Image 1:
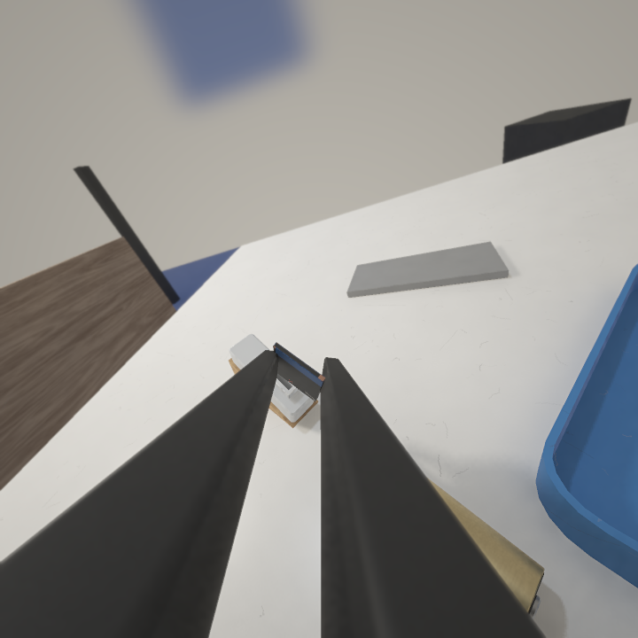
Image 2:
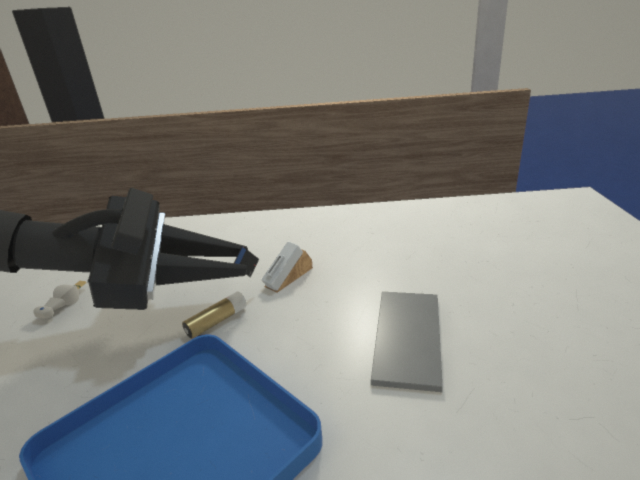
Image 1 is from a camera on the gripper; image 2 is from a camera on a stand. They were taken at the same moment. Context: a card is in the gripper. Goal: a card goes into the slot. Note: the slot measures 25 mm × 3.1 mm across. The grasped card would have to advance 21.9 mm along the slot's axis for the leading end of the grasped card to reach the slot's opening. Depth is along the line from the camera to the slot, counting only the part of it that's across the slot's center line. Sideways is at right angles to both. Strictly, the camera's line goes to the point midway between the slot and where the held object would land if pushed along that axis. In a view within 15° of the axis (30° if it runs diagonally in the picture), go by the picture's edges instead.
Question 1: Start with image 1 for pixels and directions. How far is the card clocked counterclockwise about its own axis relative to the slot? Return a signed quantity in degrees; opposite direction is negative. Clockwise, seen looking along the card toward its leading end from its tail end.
8
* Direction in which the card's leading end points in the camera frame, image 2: [0.46, 0.49, 0.74]
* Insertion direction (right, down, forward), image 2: [0.37, 0.56, 0.74]
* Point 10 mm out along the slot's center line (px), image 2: [270, 260]
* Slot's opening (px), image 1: [276, 374]
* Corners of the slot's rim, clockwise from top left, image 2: [279, 255], [281, 256], [269, 273], [267, 272]
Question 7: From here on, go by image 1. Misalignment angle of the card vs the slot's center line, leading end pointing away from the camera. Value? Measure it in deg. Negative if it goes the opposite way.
7
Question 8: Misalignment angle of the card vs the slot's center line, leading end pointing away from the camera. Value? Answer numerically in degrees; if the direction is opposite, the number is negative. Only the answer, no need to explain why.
7
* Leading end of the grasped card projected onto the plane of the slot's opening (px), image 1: [296, 400]
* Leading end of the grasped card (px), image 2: [254, 268]
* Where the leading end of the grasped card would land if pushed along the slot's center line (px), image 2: [263, 277]
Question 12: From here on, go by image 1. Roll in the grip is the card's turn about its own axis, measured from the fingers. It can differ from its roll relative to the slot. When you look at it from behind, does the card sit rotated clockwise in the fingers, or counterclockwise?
clockwise
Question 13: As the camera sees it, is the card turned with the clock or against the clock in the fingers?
with
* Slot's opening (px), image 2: [274, 264]
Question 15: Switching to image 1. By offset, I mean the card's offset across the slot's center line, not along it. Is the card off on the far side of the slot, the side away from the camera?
No
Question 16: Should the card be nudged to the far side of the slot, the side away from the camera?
Yes
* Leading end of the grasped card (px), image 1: [296, 385]
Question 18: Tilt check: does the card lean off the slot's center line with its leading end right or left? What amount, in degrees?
Left, 1°
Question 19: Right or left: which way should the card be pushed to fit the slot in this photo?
It should be pushed to the left.
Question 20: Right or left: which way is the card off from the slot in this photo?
It's off to the right.
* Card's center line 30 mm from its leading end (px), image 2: [238, 256]
